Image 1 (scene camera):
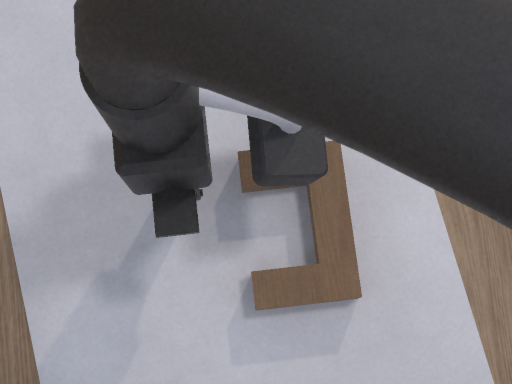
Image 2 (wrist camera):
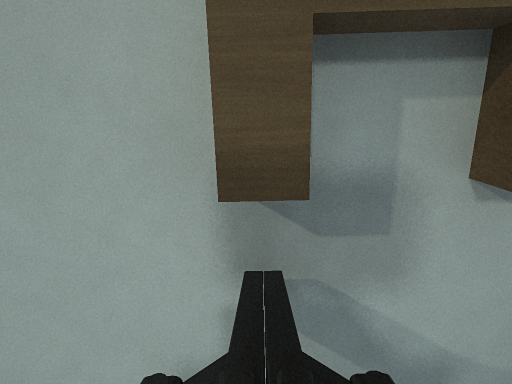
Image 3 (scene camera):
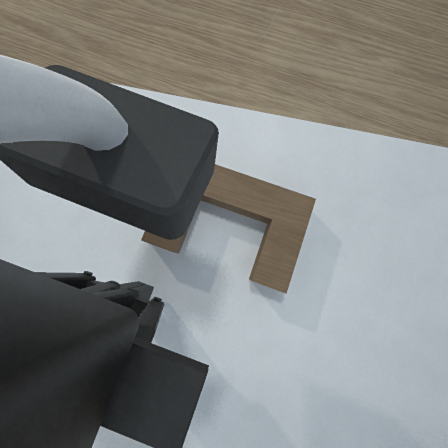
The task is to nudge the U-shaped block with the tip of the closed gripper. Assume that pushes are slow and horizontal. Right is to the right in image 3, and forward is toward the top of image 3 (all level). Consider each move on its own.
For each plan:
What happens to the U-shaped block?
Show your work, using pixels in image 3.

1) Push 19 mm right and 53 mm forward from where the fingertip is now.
Center of mass: (232, 213)
Path: (141, 296) to (170, 223)
Looking along the push, its line passes 41 mm left of the center of mass.
Pushing on the left turns it clockwise.
Answer: It slides, and turns clockwise by about 15° (seen from above).

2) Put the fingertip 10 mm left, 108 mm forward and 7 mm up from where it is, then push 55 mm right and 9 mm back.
Center of mass: (232, 213)
Path: (132, 147) to (206, 159)
Looking along the push, its line passes 36 mm left of the center of mass.
Pushing on the left turns it clockwise.
Answer: It slides, and turns clockwise by about 10° (seen from above).

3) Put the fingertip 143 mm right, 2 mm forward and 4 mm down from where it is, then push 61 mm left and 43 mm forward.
Center of mass: (232, 213)
Path: (340, 293) to (254, 233)
Looking along the push, its line passes 2 mm left of the center of mass.
That leaves almost no lever to turn it.
Answer: It slides along with almost no turn.
